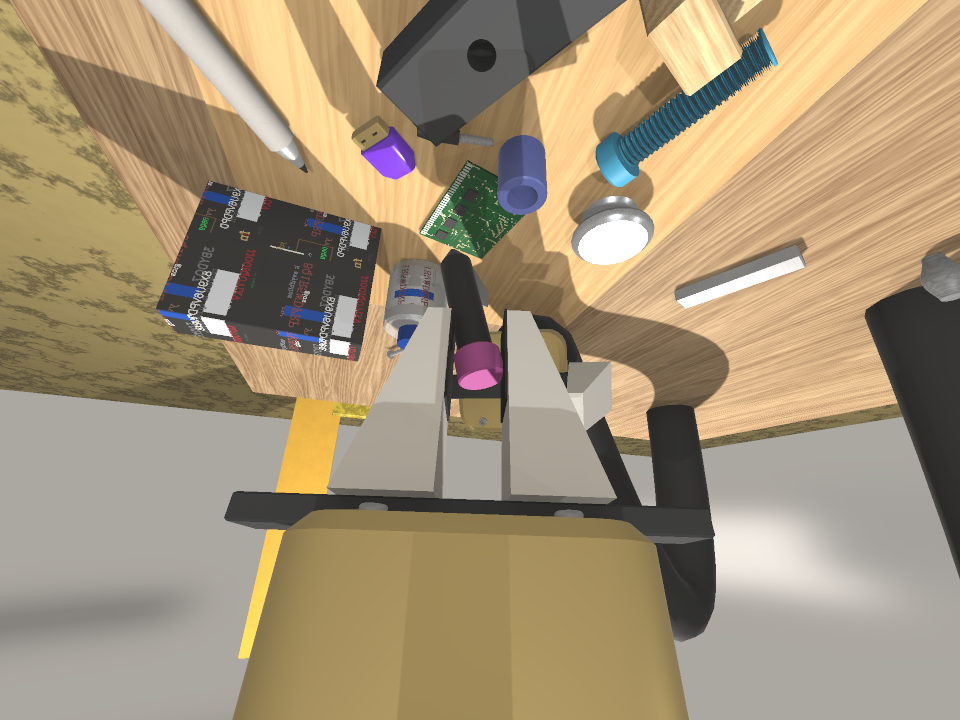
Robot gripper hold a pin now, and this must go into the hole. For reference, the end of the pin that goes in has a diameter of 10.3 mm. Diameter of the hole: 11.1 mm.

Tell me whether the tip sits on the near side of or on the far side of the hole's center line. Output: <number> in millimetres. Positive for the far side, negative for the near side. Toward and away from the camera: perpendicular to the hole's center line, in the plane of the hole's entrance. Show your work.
Tip at [452, 251], hole at [481, 56]
Gap along the axis ≈ 77.4 mm
Pushed straight in, it lands at [463, 99]
Its miss has a component of 44.8 px to the far side
Scale that way ≈ 2.69 px/mm
Offset = 44.8 / 2.69 = 16.7 mm
Answer: 16.7
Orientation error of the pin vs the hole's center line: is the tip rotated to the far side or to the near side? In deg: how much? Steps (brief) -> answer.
If it were straight, the pin would be seen about 52° from end-on
It's seen about 46° from end-on
Its tail end leans 52 - 46 = 6° to the near side, so its tip points to the far side
Answer: far side, 6°
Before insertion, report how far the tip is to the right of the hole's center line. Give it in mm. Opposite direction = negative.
-5.9
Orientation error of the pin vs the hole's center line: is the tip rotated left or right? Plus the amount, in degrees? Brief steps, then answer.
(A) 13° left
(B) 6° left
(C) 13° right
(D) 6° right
Tip at [452, 251]
30 mm back along its center line: [469, 323]
If it were straight, that would be at [446, 330]
The difference has a component of 22.2 px right
At about 3.3 px/mm, that's 22.2 / 3.3 = 6.7 mm
Its tail end leans asin(6.7 / 30) = 13° that way, so its tip points left
Answer: A
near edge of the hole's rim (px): [483, 39]
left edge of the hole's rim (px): [467, 54]
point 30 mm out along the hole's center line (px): [478, 109]
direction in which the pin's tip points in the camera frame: [-0.20, -0.86, 0.46]
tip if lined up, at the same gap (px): [473, 216]
